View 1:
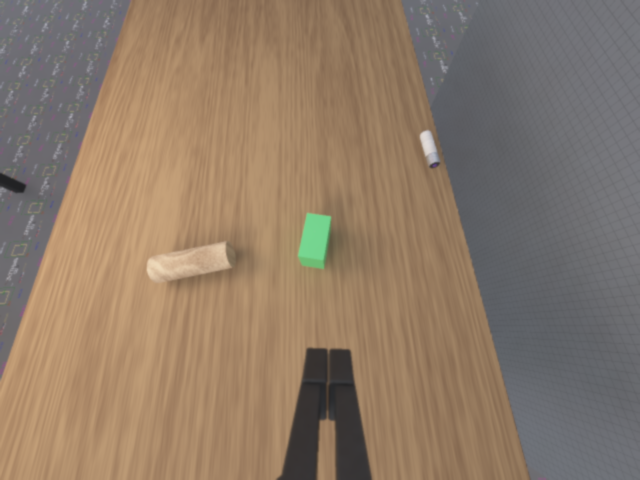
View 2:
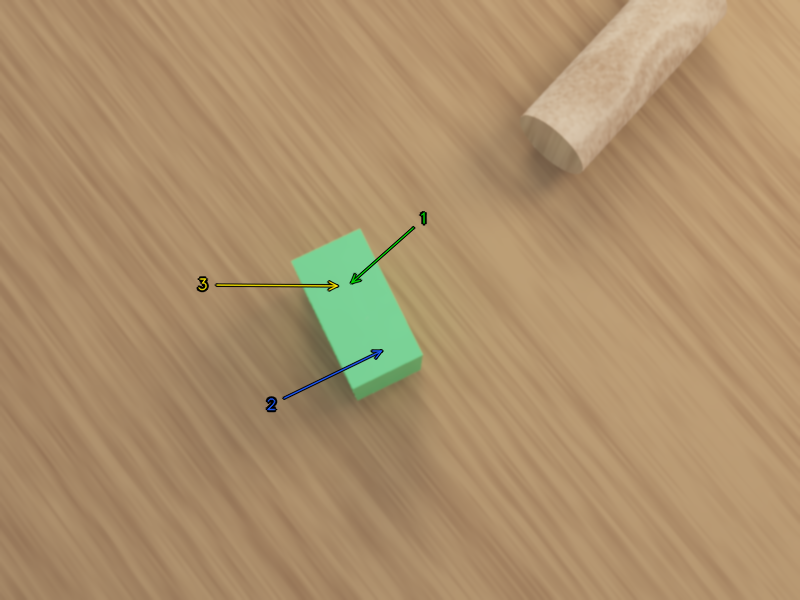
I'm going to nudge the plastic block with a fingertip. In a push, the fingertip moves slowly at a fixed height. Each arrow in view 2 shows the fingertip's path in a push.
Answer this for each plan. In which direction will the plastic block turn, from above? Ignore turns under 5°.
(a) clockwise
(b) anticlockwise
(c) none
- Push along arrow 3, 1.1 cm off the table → a
